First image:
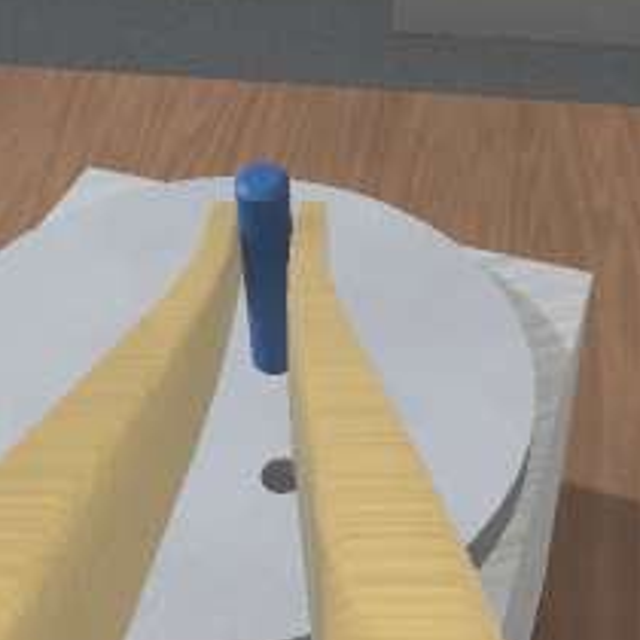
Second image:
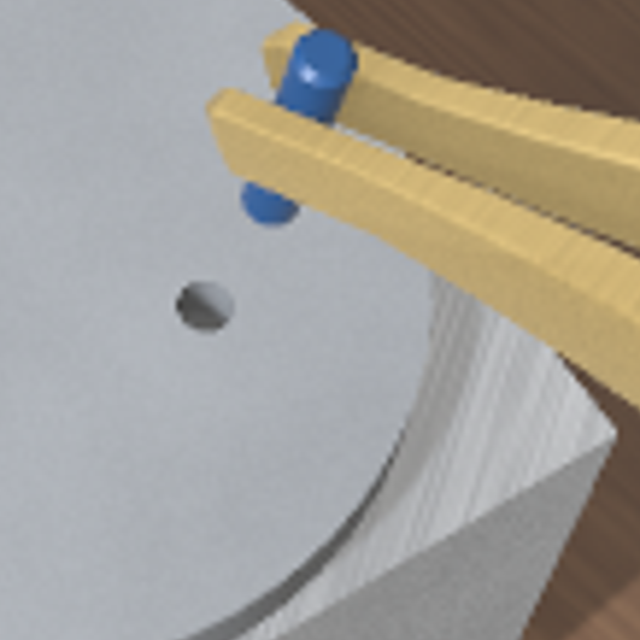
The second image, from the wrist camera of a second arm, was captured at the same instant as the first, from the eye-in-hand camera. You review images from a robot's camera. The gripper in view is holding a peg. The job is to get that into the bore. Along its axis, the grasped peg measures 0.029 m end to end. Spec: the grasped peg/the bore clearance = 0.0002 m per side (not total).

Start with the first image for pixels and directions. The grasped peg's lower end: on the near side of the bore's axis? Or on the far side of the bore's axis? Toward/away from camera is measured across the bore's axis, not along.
Near side

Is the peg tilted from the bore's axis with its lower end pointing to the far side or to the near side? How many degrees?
Far side, 6 deg

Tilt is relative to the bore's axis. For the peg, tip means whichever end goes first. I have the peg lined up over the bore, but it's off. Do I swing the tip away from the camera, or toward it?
Toward the camera.

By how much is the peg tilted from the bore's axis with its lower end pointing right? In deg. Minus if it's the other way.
1
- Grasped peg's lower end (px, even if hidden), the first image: [276, 359]
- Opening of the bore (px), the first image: [283, 475]
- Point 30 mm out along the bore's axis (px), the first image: [276, 307]
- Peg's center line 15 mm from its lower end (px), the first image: [269, 271]
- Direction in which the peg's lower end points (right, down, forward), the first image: [0.02, 0.74, 0.67]
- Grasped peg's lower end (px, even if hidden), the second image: [269, 203]
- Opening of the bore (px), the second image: [205, 306]
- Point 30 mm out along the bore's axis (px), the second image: [228, 154]
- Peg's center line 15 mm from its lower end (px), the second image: [297, 130]
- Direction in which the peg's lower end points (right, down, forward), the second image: [-0.11, 0.37, 0.92]
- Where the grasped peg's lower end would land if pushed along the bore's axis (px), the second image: [245, 333]
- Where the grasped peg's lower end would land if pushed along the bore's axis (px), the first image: [282, 507]
